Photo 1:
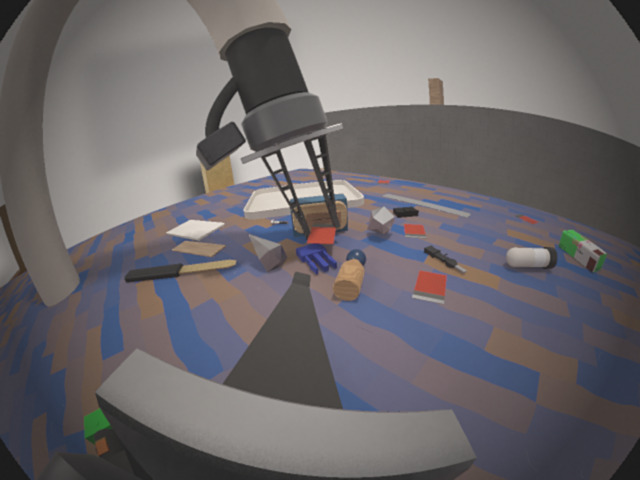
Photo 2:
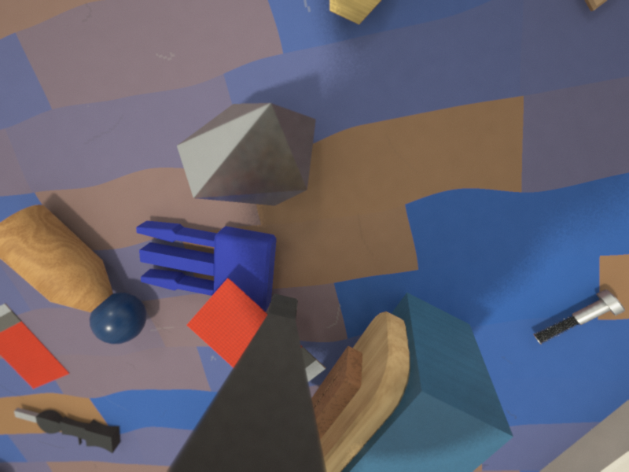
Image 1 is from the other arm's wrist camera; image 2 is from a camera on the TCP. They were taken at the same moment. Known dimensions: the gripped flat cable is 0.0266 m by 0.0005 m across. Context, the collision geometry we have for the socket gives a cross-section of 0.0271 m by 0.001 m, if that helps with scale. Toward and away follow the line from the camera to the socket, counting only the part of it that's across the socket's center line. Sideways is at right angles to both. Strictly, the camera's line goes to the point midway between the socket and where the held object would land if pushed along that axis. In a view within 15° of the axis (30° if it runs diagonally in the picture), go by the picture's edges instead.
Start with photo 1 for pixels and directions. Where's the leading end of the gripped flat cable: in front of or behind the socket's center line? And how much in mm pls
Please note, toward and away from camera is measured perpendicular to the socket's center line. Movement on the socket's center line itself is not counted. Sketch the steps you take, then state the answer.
Photo 1: tip at x=324, y=223, socket at x=323, y=219
Photo 2: tip at x=299, y=388, socket at x=317, y=402
Let g be the gap along the axis, d the offset away from photo 1's camera, and s the offset to the right in photo 1
s ≈ -0.4 mm
In photo 1 it looks 4.5 mm out along the axis: 0.37 g + 0.93 d = 4.5
In photo 2 it looks 7.1 mm out along the axis: 0.97 g + 0.2 d + 0.13 s = 7.1
Solving: g = 6.9 mm, d = 2.1 mm
=> 2.1 mm behind
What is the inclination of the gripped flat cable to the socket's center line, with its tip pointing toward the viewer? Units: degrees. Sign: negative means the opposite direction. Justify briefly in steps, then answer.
Tip at x=324, y=223
30 mm back along its center line: x=321, y=237
If it were straight, that would be at x=328, y=233
The difference has a component of 1.6 px away from the viewer
At about 0.87 px/mm, that's 1.6 / 0.87 = 1.8 mm
Its back end leans asin(1.8 / 30) = 3° that way, so its tip points toward the viewer
=> 3
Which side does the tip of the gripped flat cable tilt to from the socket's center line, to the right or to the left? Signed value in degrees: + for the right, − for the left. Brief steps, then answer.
Tip at x=324, y=223
30 mm back along its center line: x=321, y=237
If it were straight, that would be at x=328, y=233
The difference has a component of 7.9 px to the left
At about 0.97 px/mm, that's 7.9 / 0.97 = 8.1 mm
Its back end leans asin(8.1 / 30) = 16° that way, so its tip points to the right
=> 16
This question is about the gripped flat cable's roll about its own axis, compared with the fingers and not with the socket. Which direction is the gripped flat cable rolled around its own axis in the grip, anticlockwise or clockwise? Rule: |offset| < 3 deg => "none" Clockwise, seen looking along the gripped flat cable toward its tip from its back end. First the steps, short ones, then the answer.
Across its tip, its midline runs from x=313, y=222 to x=336, y=223
Square in the fingers, that would run from x=314, y=224 to x=335, y=221
So it's rolled about 13° clockwise
=> Clockwise
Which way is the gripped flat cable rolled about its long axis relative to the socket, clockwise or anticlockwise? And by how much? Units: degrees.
2 deg clockwise
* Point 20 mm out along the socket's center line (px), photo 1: x=326, y=225
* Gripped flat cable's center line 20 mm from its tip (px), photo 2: x=254, y=346
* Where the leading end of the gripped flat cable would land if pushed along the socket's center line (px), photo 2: x=318, y=397
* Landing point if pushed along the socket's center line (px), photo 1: x=324, y=220
